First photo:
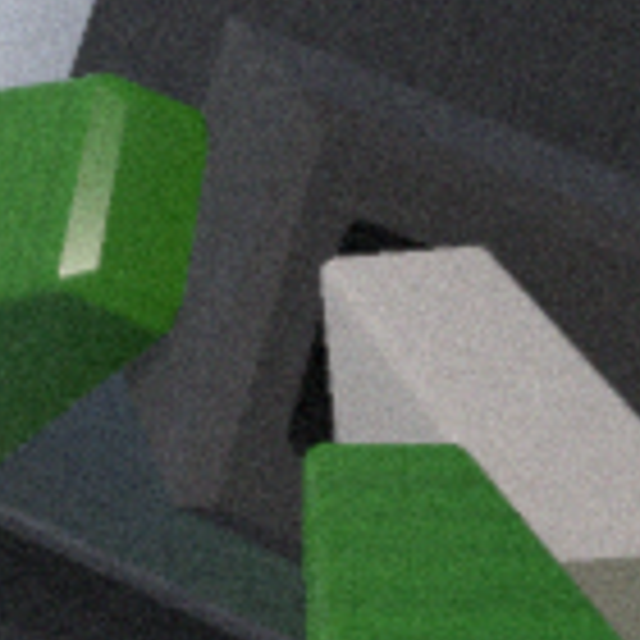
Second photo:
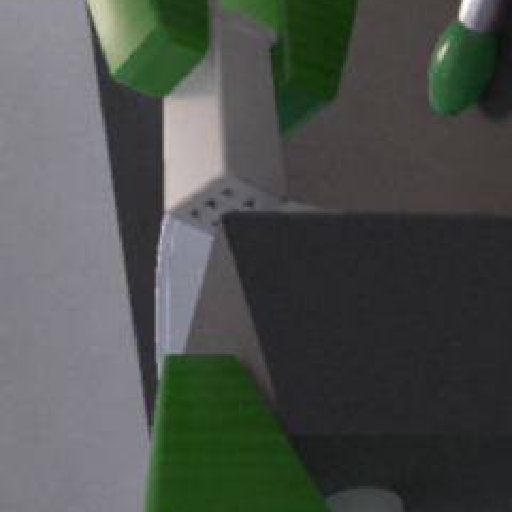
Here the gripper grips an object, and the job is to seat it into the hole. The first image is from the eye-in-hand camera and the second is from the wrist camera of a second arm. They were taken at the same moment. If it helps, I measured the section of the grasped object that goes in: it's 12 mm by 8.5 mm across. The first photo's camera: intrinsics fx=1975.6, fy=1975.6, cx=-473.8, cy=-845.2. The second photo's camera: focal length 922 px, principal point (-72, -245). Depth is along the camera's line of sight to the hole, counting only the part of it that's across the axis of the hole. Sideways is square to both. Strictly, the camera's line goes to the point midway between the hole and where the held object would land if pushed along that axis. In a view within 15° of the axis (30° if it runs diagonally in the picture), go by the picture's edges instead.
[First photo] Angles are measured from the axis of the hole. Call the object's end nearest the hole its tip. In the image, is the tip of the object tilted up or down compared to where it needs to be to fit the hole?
up
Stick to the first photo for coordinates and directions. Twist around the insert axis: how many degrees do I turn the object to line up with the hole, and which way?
25°, clockwise
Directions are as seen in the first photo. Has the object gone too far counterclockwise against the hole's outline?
Yes
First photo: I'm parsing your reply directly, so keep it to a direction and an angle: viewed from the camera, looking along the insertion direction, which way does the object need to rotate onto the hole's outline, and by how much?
clockwise 25°
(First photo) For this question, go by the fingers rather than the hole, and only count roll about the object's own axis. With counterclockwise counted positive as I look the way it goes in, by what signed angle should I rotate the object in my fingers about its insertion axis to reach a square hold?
-5°
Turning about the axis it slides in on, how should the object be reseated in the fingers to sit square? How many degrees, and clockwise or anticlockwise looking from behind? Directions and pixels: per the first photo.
5 degrees clockwise
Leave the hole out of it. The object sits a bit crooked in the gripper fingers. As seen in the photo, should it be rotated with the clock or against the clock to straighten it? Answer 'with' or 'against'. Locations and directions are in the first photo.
with
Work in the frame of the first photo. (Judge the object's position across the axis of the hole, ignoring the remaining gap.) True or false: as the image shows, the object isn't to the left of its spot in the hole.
False
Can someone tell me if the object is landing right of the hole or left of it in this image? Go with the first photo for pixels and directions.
It's landing left of it.
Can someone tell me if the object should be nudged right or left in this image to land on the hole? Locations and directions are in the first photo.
It should be nudged right.
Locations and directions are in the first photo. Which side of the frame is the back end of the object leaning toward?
Right
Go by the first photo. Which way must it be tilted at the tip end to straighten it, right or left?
right
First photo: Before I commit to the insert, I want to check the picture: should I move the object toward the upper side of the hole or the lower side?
Move it toward the lower side in the picture.
